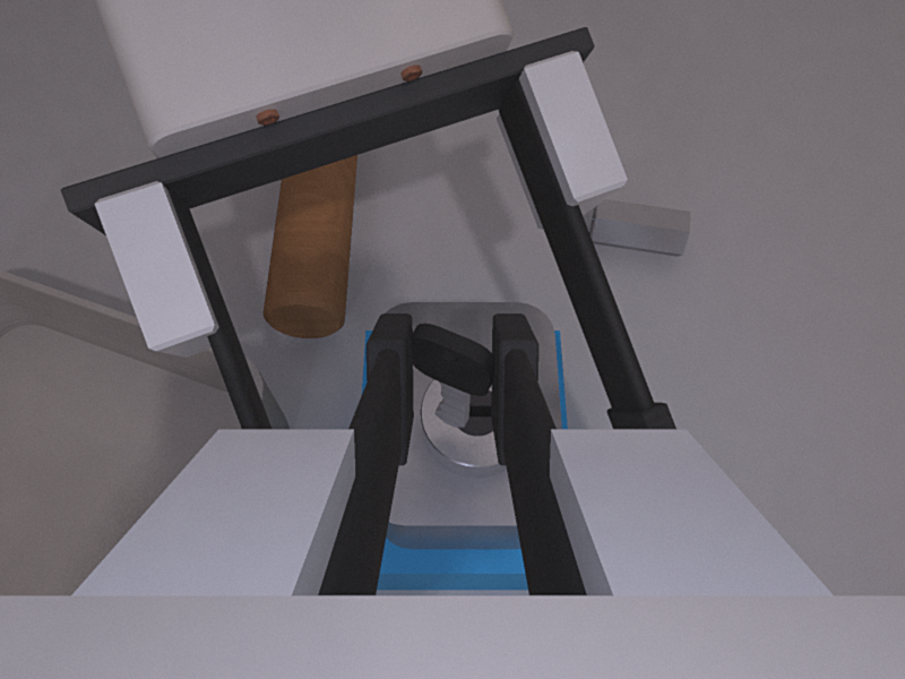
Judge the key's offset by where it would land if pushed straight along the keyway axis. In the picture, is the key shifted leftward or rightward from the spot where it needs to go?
It's shifted leftward.
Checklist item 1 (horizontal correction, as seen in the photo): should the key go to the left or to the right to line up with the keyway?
Right
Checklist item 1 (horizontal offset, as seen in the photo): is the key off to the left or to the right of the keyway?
Left
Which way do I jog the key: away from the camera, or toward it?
away
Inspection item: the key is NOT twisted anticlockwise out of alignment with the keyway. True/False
True
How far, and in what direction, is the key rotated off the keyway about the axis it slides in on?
25 degrees clockwise
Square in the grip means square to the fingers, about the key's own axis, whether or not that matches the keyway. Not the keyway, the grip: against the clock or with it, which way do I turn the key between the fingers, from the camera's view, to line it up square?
against
